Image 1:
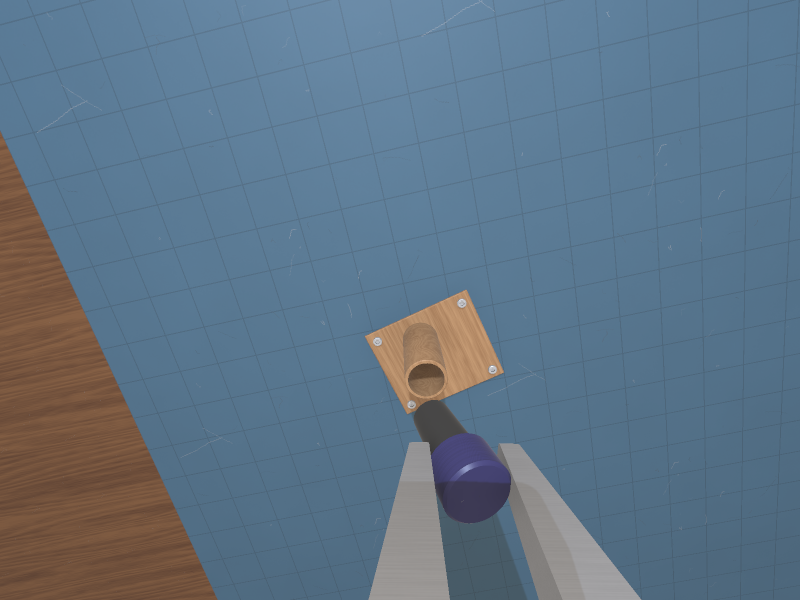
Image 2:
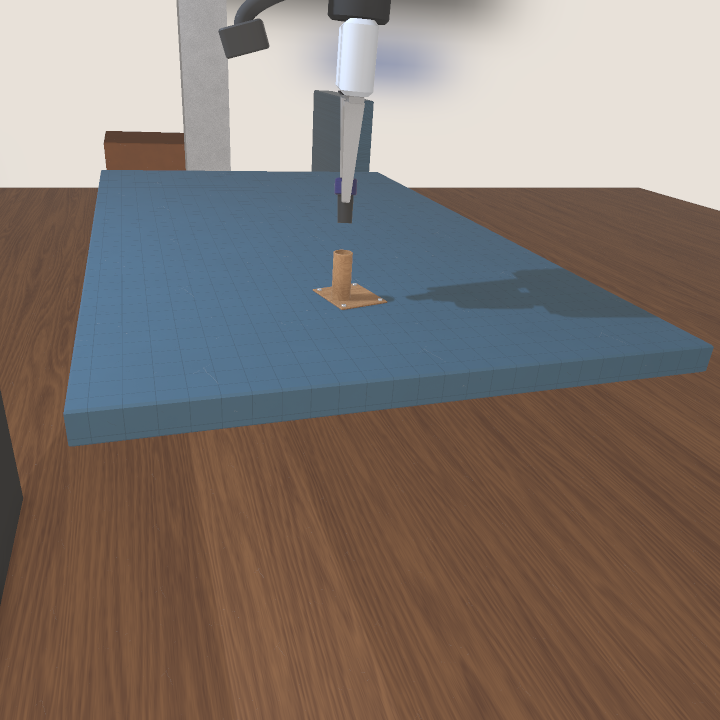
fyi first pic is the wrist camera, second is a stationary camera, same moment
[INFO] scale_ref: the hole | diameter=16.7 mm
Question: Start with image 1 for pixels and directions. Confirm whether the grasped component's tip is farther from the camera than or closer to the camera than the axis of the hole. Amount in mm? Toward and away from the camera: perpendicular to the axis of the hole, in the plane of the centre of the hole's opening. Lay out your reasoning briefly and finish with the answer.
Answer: Image 1: tip at (431,416), hole at (426,380)
Image 2: tip at (344,223), hole at (343,252)
Let g be the gap along the axis, d the offset away from image 1's camera, and s the offset to the right in image 1
s ≈ -0.1 mm
In image 1 it looks 14.0 mm out along the axis: 0.47 g + 0.88 d = 14.0
In image 2 it looks 29.0 mm out along the axis: 0.96 g + 0.07 d + 0.27 s = 29.0
Solving: g = 30.3 mm, d = -0.2 mm
So: 0.2 mm closer
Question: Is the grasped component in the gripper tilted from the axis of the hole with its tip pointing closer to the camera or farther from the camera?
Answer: Closer
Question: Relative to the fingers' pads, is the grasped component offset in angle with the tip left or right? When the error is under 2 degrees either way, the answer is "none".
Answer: Left
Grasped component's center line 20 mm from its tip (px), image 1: (450,447)
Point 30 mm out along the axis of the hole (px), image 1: (431,416)
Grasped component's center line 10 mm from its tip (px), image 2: (345,212)
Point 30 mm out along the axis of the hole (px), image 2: (344,223)
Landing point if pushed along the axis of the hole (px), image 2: (343,252)
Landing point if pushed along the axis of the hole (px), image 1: (426,379)
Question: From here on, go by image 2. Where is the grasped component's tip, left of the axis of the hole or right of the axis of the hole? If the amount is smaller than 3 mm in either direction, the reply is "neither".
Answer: neither
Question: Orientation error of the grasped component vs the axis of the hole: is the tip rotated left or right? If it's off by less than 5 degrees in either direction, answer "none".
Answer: none
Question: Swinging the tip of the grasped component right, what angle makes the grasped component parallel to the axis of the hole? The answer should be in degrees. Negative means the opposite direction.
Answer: -1
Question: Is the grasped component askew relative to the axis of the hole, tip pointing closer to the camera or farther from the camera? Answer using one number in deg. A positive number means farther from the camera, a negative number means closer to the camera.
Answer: -14
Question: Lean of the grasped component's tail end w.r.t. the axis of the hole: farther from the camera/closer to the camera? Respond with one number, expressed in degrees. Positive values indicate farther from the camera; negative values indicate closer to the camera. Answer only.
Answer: 14
